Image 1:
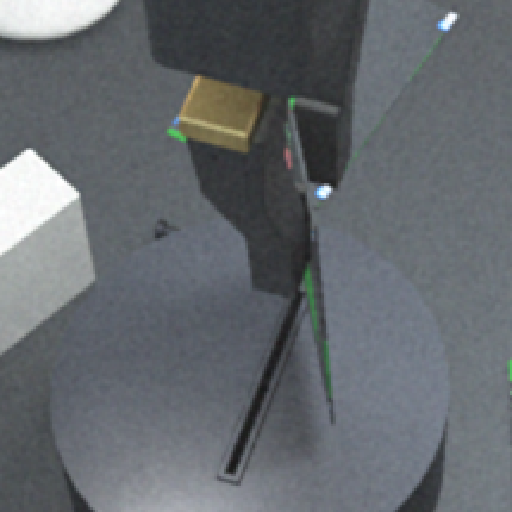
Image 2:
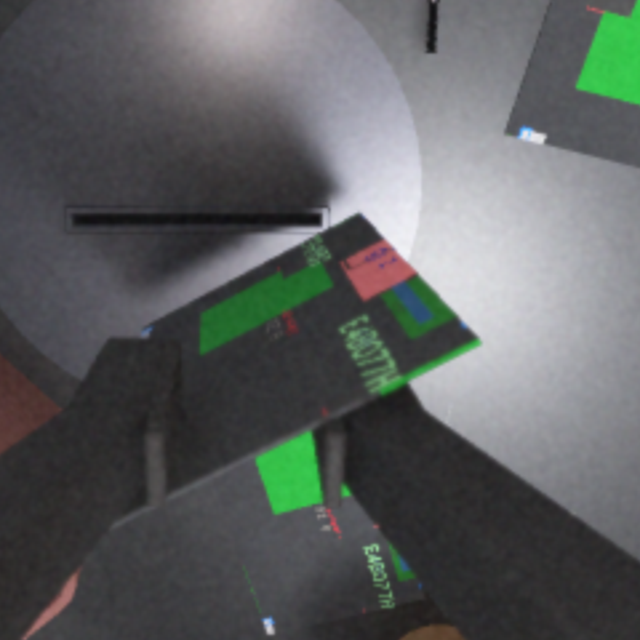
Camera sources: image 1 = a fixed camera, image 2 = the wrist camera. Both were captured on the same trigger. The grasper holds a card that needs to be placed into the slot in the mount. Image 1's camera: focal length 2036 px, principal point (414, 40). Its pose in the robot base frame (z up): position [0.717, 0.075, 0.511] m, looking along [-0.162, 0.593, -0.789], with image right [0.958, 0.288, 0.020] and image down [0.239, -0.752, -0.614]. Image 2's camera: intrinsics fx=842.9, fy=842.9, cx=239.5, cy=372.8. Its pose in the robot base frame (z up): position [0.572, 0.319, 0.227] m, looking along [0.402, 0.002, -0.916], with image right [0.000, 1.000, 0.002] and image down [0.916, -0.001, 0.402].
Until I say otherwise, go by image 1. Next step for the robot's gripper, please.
Tilt the card's back end 3° closer to the camera, pivoting on its tip. Roll it 28° clockwise, as seen from its back end. Move the card 13 mm left and 7 mm closer to the camera. Then guide it straight in.
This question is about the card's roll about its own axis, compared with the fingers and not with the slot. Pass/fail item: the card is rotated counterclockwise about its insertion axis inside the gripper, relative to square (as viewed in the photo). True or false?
True
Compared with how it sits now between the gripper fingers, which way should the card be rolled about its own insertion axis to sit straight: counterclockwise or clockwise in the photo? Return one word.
clockwise
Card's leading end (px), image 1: (315, 335)
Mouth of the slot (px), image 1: (266, 379)
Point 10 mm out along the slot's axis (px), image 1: (264, 360)
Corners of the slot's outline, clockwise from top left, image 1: (296, 289), (304, 291), (234, 474), (225, 472)
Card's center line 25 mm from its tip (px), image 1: (309, 281)
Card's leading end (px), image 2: (250, 271)
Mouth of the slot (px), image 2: (197, 220)
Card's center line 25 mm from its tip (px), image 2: (256, 303)
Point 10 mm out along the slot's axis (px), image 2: (195, 231)
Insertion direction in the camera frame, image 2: [0.00, -0.40, 0.92]
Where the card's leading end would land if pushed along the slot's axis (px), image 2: (249, 261)
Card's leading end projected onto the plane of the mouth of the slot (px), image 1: (315, 350)
